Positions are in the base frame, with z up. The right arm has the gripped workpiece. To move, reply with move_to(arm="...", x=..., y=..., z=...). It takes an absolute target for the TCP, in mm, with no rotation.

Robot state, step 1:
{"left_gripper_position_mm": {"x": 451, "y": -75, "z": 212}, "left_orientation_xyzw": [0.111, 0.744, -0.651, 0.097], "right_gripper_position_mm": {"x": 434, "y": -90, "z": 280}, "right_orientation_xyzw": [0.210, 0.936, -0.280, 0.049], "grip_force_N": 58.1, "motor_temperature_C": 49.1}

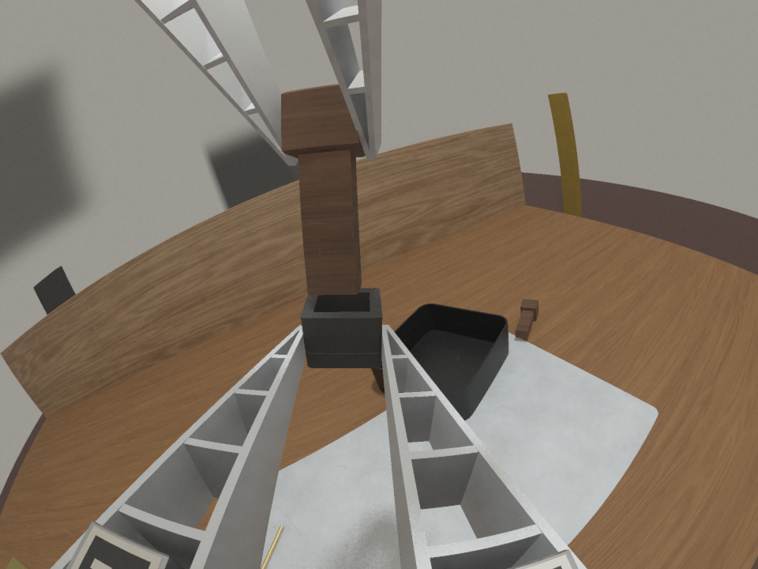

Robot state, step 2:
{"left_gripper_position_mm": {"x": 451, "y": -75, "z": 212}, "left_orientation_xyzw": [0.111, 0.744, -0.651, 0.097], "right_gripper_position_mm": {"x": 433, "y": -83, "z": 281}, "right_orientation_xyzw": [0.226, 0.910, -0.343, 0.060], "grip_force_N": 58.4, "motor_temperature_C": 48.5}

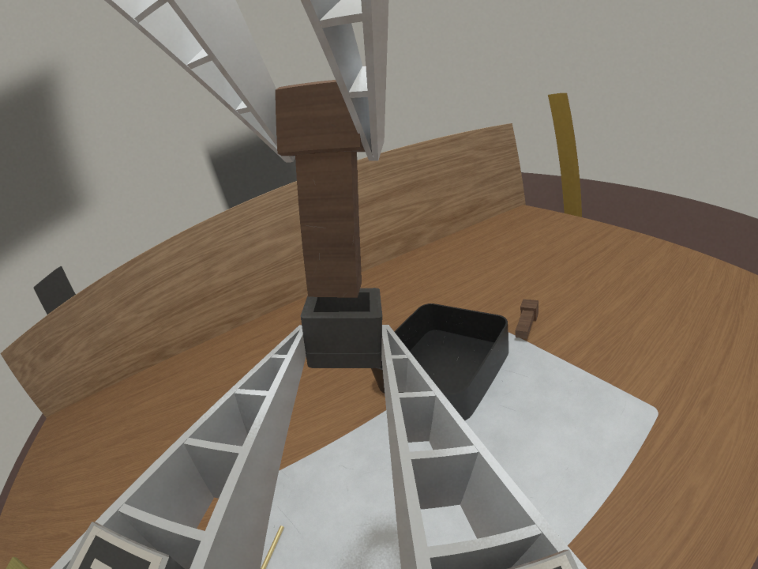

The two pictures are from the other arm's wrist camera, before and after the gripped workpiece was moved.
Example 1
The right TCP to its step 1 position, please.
move_to(arm="right", x=434, y=-90, z=280)
